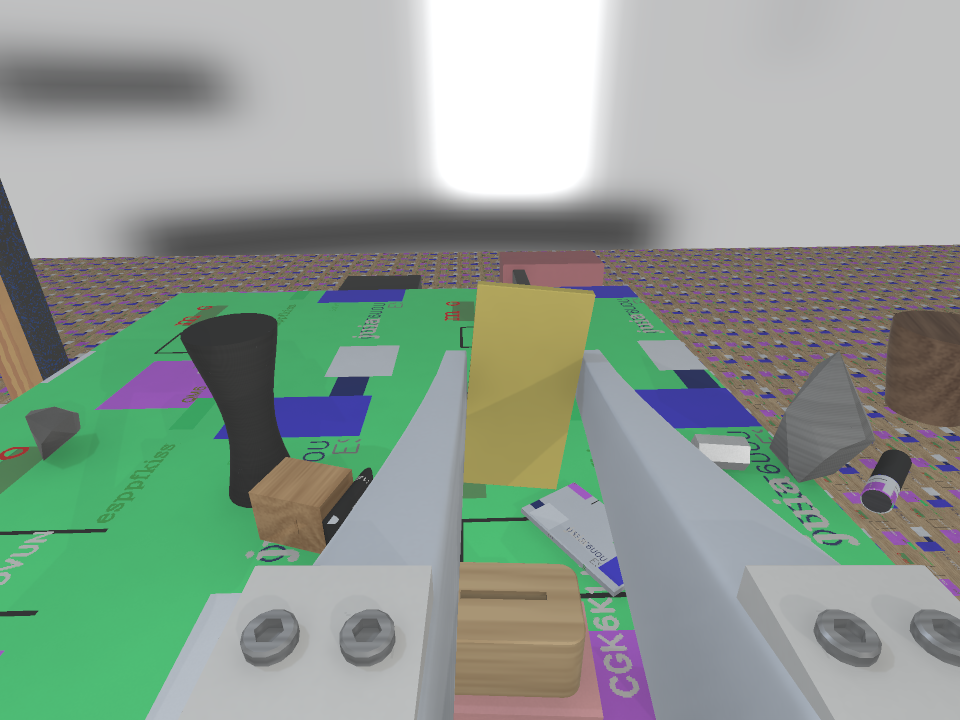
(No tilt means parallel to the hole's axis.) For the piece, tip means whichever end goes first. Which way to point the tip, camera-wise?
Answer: Toward the camera.
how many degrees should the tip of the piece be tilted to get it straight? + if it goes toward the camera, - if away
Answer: +2°
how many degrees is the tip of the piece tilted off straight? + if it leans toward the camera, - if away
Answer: -2°
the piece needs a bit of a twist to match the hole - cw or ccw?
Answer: cw
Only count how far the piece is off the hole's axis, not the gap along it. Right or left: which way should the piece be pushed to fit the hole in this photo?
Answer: It should be pushed to the left.
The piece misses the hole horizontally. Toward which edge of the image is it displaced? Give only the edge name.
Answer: right
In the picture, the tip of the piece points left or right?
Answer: left
